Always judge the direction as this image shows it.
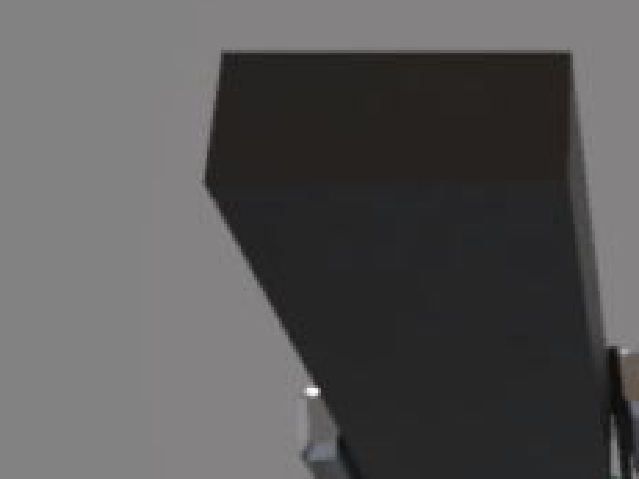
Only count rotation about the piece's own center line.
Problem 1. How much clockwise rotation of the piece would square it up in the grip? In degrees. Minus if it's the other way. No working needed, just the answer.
-7
